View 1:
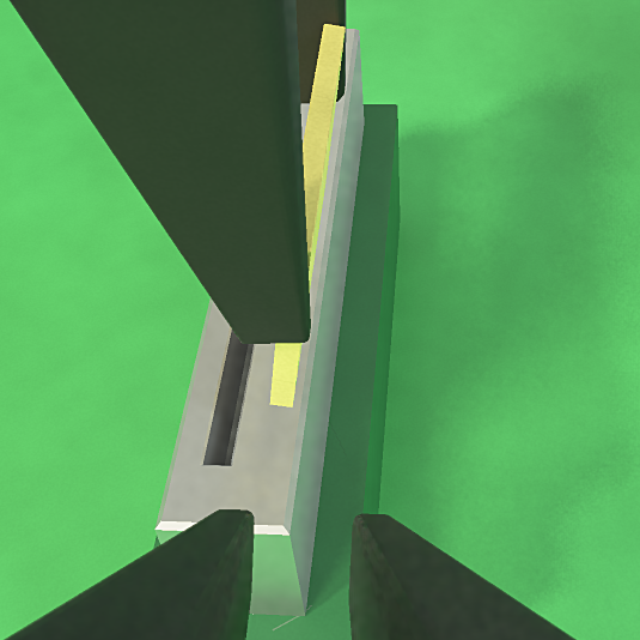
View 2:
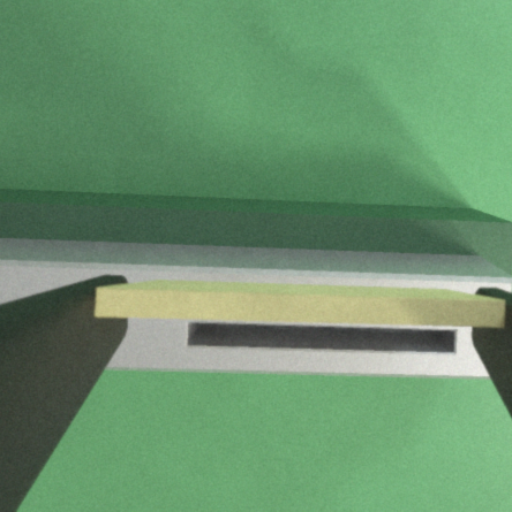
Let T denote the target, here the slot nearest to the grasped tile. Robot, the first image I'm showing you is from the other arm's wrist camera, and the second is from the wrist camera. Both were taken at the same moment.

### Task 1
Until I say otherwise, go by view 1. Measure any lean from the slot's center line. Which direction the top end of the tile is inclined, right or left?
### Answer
It is inclined to the right.
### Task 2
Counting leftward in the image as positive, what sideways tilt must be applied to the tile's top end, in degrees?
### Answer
9.2°
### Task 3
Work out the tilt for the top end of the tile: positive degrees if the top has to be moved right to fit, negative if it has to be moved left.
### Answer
-9.2°
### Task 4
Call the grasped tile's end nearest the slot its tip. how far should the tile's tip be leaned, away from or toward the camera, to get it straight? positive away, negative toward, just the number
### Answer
-3.3°
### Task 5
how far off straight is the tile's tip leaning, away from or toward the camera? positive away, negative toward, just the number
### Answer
+3.3°
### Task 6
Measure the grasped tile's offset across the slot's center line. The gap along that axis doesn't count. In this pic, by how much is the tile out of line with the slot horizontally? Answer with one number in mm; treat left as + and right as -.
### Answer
-16 mm
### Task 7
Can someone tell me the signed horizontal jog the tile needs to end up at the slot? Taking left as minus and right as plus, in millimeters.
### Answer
-16 mm
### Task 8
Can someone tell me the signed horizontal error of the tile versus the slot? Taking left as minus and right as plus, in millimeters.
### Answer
+16 mm
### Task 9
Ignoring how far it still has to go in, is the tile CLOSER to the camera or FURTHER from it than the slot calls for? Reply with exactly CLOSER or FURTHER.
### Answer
FURTHER
